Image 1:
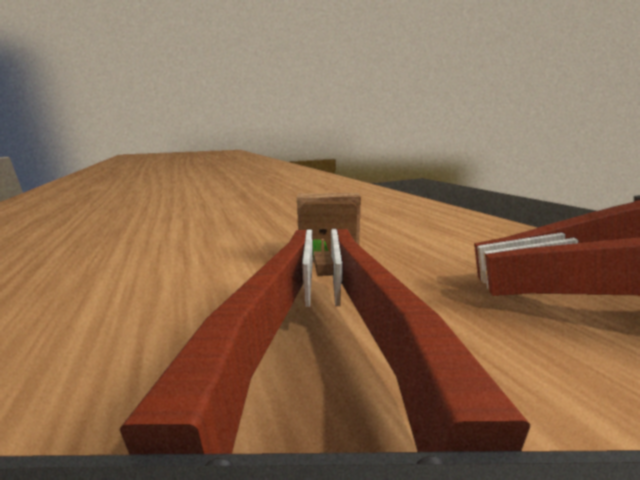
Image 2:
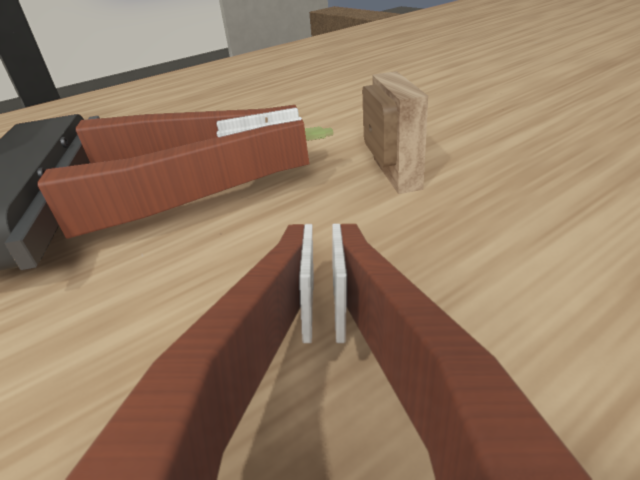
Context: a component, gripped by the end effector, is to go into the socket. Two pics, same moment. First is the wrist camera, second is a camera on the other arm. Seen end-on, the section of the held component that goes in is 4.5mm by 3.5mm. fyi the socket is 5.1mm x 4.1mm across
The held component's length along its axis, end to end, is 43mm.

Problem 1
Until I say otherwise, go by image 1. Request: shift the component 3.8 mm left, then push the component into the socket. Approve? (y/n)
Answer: No. That move goes the wrong way. Swing the component's back end 6 degrees left and 4 degrees to the far side, pivoting on its tip. Shift the component 3.8 mm right. Then push it straight in.
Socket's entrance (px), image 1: (322, 231)
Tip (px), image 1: (316, 241)
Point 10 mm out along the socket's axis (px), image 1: (323, 236)
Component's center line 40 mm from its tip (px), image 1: (324, 267)
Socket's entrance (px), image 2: (370, 128)
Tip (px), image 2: (332, 131)
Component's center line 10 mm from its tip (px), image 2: (312, 133)
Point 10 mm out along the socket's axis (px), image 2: (350, 131)
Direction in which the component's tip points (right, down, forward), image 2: [0.96, -0.18, 0.23]
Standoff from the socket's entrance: 18.6 mm
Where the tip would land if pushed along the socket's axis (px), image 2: (368, 125)
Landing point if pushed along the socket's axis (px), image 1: (317, 231)

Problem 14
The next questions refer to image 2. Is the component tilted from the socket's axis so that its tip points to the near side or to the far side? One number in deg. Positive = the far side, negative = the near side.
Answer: +7

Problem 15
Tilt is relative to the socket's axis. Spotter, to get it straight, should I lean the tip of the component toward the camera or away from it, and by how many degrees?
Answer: Toward the camera, 7°
